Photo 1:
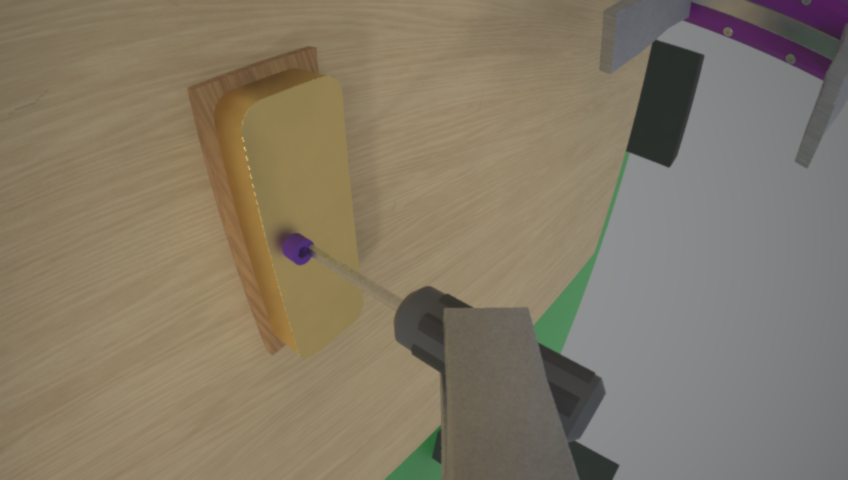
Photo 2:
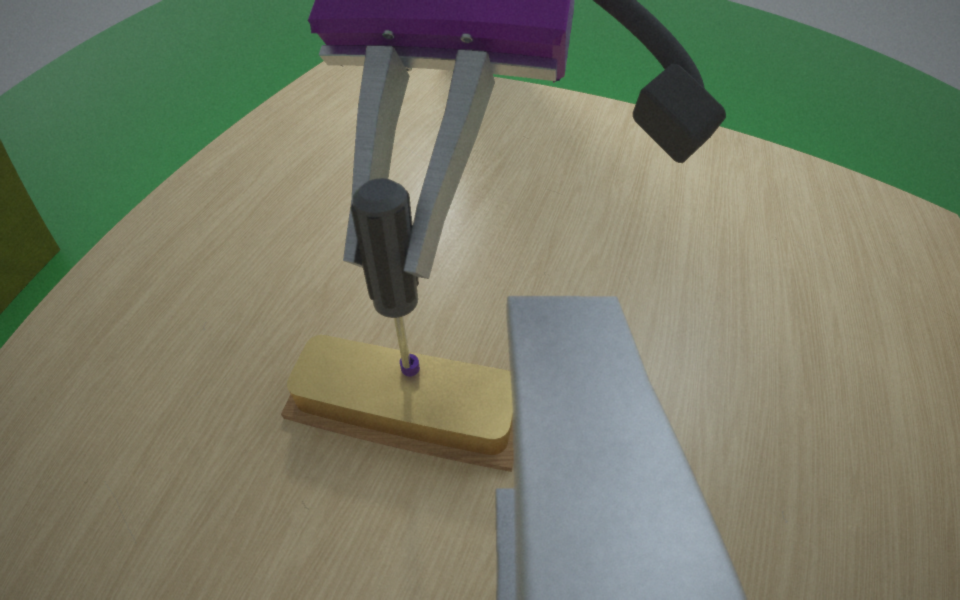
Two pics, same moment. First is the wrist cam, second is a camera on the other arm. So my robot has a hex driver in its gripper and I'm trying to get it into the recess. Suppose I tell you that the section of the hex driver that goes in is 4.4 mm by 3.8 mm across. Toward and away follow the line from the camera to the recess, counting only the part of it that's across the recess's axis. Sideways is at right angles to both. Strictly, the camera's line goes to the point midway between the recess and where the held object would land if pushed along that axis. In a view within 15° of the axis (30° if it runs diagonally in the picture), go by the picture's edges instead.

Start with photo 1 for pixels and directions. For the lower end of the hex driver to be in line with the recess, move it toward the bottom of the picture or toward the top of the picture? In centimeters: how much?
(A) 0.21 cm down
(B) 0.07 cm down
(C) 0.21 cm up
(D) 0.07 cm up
A
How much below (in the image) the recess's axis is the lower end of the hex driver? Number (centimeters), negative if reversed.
-0.21
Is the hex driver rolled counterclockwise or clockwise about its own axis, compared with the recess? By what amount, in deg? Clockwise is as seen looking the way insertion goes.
Can't tell exactly from this view: probably between 16.0° clockwise and 12.0° counterclockwise. I'd look again from closer, or from another side.
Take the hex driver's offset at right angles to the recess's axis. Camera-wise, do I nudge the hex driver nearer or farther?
nearer
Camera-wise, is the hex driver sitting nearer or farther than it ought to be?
farther
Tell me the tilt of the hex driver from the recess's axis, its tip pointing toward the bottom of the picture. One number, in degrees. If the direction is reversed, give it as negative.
0.0
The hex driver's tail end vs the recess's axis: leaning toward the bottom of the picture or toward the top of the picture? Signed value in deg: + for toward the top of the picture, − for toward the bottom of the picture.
0.0
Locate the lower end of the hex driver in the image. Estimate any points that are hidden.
(310, 249)
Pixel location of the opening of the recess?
(304, 252)
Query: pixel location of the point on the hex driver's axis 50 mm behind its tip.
(419, 317)
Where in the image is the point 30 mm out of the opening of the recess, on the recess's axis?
(364, 291)
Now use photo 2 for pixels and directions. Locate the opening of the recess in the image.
(409, 361)
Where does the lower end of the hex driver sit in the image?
(407, 365)
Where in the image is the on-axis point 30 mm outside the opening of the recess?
(402, 323)
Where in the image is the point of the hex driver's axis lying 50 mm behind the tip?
(395, 298)
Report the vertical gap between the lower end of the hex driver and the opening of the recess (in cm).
0.02 cm
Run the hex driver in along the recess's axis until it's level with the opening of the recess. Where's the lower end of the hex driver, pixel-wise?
(407, 365)
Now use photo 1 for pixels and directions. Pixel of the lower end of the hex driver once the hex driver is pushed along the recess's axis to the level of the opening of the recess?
(309, 249)
